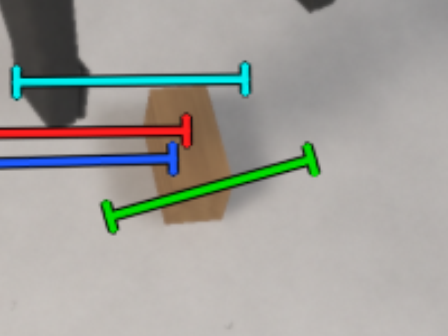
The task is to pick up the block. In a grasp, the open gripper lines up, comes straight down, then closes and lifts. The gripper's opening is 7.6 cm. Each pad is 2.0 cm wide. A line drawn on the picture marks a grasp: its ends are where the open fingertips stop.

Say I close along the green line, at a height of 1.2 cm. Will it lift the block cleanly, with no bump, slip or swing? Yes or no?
Yes
